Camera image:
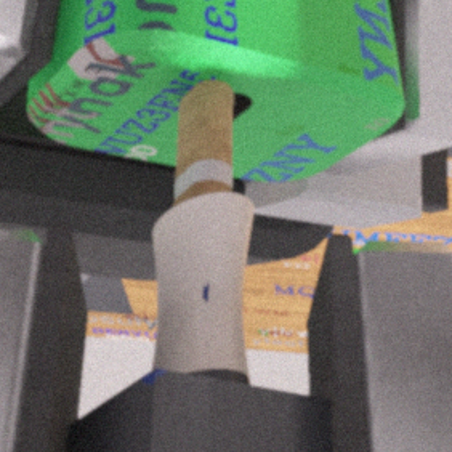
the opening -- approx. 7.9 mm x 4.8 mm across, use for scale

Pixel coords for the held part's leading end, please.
(205, 96)

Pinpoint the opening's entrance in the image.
(219, 110)

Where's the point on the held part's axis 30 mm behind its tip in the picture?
(195, 432)

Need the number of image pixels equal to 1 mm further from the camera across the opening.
4.4

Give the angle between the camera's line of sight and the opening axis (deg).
64°

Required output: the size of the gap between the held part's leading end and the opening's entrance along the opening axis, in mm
0.4 mm

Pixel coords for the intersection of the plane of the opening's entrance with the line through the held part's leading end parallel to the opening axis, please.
(205, 93)

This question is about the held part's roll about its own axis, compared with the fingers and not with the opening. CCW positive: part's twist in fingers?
-26°

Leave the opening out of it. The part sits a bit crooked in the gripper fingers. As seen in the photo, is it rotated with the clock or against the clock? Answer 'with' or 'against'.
with

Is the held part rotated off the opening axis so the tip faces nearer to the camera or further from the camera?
Further

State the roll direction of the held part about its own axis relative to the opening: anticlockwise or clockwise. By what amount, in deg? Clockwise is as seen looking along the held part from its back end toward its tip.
Anticlockwise, 3°

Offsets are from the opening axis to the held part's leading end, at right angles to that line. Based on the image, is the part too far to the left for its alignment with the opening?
Yes

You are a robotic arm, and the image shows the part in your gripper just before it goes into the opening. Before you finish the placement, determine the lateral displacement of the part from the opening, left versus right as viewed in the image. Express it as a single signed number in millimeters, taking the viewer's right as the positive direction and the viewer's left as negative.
-1.3 mm

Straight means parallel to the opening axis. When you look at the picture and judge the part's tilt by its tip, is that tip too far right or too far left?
The tip is too far right.

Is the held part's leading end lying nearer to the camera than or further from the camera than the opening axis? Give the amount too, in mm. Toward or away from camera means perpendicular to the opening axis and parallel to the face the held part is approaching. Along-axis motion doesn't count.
Nearer, 3.8 mm

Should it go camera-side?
No.

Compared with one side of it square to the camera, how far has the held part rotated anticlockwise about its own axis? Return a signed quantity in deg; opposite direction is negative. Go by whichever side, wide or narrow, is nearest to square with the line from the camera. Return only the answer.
-26

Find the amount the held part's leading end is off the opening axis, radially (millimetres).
4.0 mm

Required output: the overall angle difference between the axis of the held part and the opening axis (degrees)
5°
